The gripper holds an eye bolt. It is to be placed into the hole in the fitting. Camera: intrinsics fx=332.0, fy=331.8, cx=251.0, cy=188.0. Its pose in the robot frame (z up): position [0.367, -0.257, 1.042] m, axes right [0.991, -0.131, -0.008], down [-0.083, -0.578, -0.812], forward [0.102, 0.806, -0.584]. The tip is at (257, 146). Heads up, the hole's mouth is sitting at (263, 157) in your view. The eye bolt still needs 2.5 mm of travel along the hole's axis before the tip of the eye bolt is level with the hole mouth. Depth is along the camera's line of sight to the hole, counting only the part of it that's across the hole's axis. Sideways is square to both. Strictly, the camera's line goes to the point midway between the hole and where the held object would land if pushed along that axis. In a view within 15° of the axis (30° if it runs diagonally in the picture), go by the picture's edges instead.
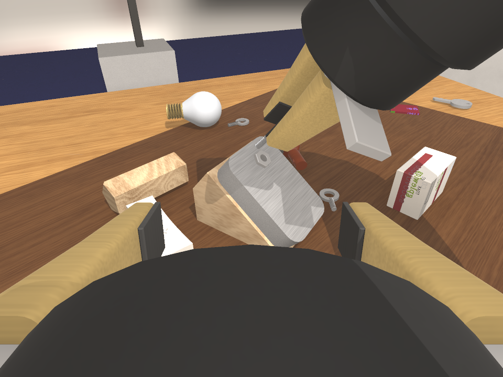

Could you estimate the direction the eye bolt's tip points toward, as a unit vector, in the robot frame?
[-0.59, 0.30, -0.75]
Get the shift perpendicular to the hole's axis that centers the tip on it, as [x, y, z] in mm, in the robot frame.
[5.1, -3.6, -5.1]
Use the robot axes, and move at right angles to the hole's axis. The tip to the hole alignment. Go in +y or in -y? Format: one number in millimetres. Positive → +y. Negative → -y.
-3.6
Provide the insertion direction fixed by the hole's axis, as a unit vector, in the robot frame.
[-0.47, 0.41, -0.78]
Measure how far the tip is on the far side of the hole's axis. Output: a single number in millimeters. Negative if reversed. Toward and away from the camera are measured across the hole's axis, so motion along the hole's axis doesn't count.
-0.1
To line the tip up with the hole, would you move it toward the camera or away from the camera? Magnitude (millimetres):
Away, 0.1 mm
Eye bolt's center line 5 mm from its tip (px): (262, 142)
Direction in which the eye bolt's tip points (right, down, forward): [-0.62, 0.49, 0.62]
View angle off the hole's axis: 47.5 deg
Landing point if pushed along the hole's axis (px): (255, 148)
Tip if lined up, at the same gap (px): (266, 155)
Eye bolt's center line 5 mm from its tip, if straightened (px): (261, 142)
